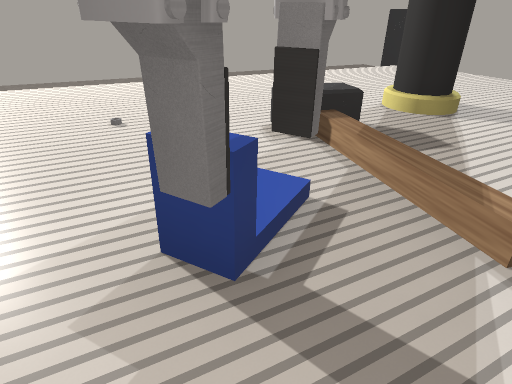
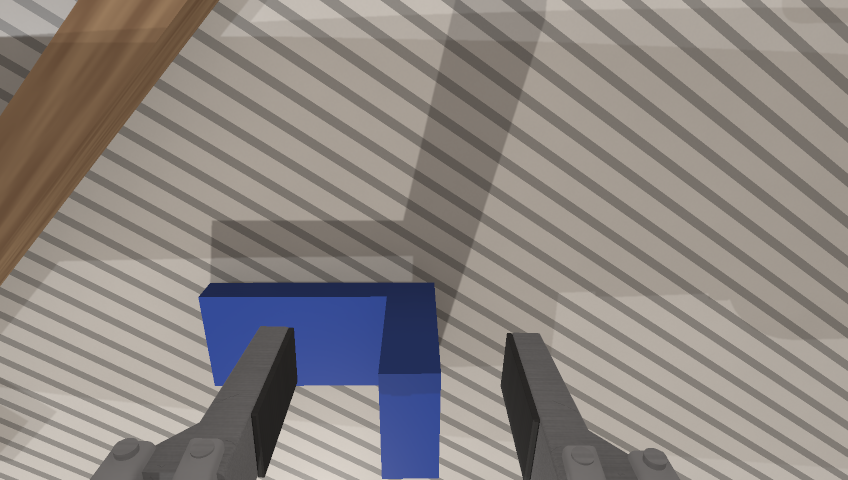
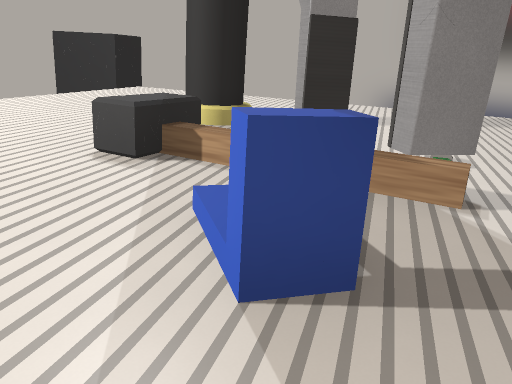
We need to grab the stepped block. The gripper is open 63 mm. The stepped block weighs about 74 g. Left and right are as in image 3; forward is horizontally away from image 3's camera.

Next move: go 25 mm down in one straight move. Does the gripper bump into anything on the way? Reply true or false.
false
